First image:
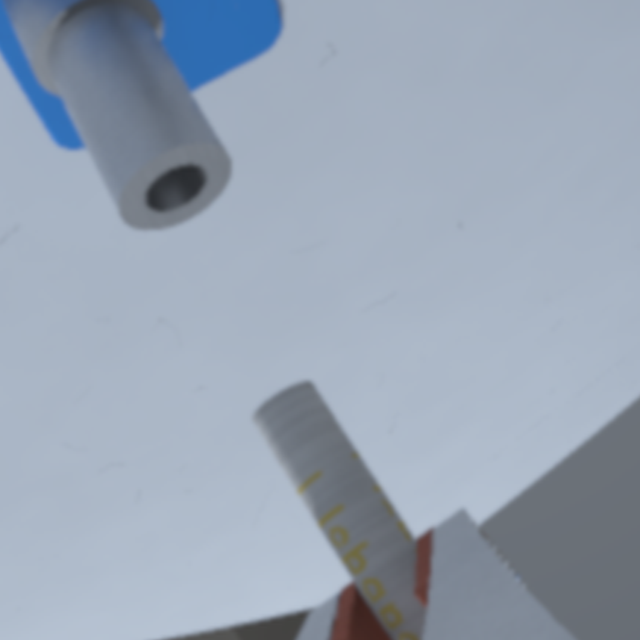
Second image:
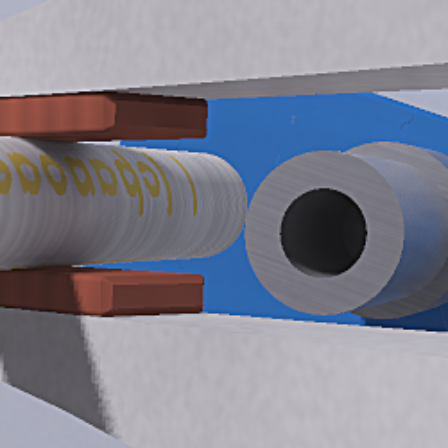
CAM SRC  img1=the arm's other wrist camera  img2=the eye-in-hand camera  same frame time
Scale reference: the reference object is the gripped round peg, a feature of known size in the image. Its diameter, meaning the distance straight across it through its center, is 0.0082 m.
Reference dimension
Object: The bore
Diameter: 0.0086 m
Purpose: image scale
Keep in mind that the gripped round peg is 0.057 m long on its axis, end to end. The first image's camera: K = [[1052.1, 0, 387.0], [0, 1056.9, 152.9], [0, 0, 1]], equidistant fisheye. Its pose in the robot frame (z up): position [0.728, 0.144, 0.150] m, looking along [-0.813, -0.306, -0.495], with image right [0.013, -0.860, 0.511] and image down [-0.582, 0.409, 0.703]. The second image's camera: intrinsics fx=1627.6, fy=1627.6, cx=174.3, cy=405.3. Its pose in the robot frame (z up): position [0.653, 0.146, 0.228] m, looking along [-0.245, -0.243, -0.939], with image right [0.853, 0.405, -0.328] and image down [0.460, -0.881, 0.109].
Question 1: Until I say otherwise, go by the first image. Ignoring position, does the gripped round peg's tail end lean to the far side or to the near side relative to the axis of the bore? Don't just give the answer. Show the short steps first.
Tip at [282, 401]
20 mm back along its center line: [378, 550]
If it were straight, that would be at [372, 550]
The difference has a component of 3.2 px to the far side
At about 1.92 px/mm, that's 3.2 / 1.92 = 1.7 mm
Its tail end leans asin(1.7 / 20) = 5° that way, so its tip points to the near side
Answer: far side

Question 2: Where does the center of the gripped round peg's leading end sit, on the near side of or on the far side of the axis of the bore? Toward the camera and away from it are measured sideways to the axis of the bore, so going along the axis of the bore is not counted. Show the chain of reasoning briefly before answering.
The first image: tip at [282, 401], bore at [176, 188]
The second image: tip at [199, 205], bore at [323, 233]
Let g be the gap along the axis, d the offset away from the first image's camera, and s the offset to the right in the first image
s ≈ -1.5 mm
In the first image it looks 26.7 mm out along the axis: 0.83 g + 0.56 d = 26.7
In the second image it looks 9.6 mm out along the axis: 0.24 g + 0.91 d + 0.33 s = 9.6
Solving: g = 30.0 mm, d = 3.2 mm
Answer: far side

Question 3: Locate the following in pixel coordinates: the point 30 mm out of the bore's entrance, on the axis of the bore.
[288, 384]

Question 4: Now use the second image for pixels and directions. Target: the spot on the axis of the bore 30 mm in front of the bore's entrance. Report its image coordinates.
[230, 236]

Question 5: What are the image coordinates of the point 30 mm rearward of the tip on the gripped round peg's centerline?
[6, 203]

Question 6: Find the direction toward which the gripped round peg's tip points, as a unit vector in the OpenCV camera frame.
[0.41, -0.11, 0.91]

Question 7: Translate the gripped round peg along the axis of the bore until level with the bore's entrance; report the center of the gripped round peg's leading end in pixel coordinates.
[298, 207]

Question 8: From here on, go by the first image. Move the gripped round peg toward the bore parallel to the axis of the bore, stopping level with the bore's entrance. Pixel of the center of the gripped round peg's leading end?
[172, 206]

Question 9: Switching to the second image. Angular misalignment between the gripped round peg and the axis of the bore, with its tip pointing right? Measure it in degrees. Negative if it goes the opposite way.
5
